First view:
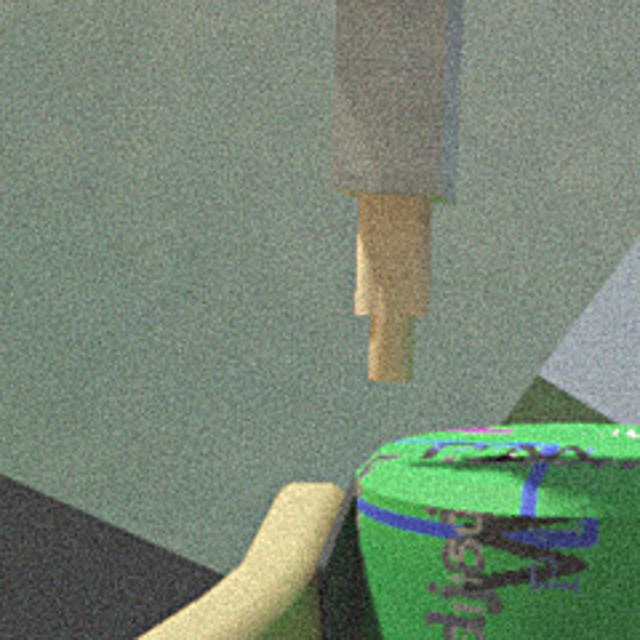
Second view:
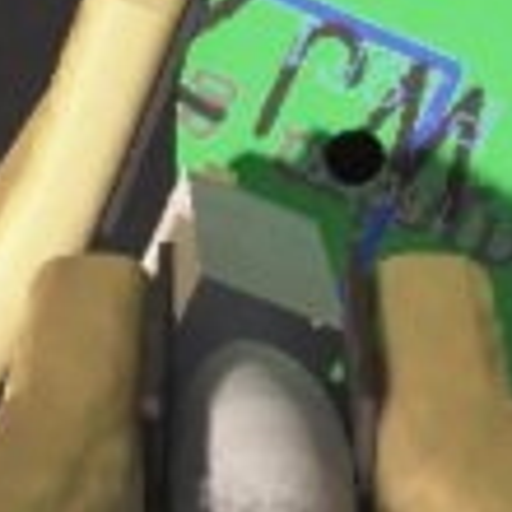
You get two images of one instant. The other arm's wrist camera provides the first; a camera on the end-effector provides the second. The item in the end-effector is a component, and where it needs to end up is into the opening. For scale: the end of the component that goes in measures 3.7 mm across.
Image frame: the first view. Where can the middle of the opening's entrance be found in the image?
(503, 457)
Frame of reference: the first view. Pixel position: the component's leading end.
(391, 381)
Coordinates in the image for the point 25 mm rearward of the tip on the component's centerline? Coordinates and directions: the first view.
(399, 67)
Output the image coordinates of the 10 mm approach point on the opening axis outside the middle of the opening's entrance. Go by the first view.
(503, 340)
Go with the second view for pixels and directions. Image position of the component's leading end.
(210, 189)
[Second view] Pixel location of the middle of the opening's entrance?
(354, 157)
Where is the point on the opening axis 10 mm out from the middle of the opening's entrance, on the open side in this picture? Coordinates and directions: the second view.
(359, 206)
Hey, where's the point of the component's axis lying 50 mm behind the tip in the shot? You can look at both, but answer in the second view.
(261, 476)
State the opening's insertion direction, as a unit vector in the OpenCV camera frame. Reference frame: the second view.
[0.01, -0.40, 0.92]
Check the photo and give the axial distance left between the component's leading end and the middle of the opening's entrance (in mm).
6.9 mm
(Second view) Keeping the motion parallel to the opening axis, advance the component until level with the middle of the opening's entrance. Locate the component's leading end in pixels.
(212, 156)
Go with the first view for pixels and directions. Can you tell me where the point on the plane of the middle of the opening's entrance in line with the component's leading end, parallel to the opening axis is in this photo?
(392, 463)
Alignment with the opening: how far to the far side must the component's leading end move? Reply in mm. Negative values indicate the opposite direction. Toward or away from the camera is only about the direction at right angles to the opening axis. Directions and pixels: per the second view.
0.4
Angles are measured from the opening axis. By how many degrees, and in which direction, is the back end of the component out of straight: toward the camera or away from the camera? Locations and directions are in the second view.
3°, toward the camera
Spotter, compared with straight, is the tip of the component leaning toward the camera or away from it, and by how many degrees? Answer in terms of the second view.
Away from the camera, 3°
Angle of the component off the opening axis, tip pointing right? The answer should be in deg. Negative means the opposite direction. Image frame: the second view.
-4
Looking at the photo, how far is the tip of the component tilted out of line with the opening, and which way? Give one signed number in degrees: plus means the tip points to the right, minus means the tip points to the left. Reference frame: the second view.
-4°
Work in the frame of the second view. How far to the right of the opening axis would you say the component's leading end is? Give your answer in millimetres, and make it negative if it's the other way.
-9.7
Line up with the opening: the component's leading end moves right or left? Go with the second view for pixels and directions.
right
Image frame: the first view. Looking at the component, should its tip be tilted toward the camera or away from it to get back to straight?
away
